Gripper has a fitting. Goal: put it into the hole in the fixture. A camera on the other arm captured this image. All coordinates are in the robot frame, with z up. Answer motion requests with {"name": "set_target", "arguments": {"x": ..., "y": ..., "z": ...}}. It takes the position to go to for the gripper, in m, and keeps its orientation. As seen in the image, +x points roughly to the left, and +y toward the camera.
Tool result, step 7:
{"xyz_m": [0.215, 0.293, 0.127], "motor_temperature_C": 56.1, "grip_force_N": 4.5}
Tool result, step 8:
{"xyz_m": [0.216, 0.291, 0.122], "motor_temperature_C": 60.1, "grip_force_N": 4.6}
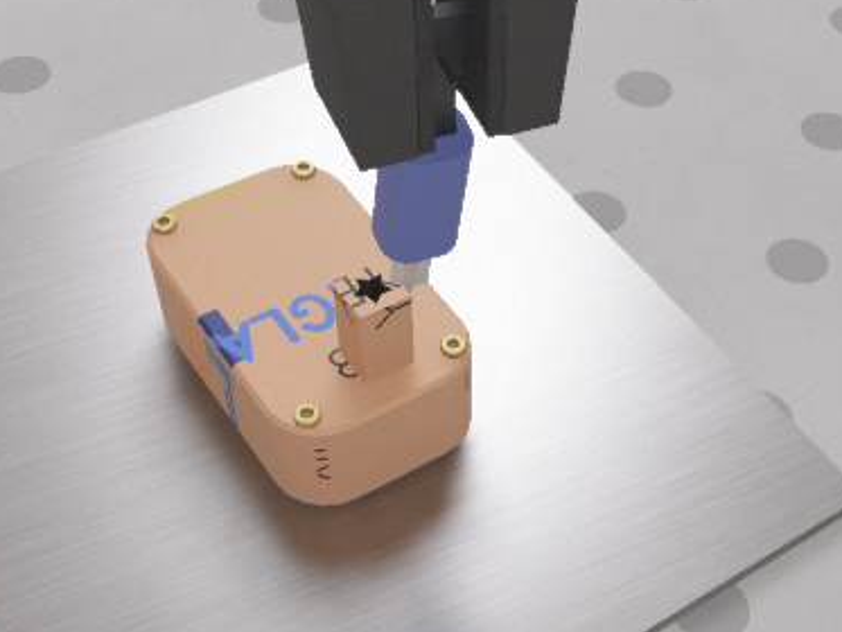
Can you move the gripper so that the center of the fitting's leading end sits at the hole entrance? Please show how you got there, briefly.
Now at [0.216, 0.291, 0.122]
Move by [0.007, -0.005, -0.008]
x: 0.216 + 0.007 = 0.223
y: 0.291 - 0.005 = 0.286
z: 0.122 - 0.008 = 0.114
So: {"name": "set_target", "arguments": {"x": 0.223, "y": 0.286, "z": 0.114}}
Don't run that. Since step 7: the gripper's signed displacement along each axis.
[0.001, -0.002, -0.005]
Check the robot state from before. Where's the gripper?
[0.216, 0.291, 0.122]
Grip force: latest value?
4.6 N
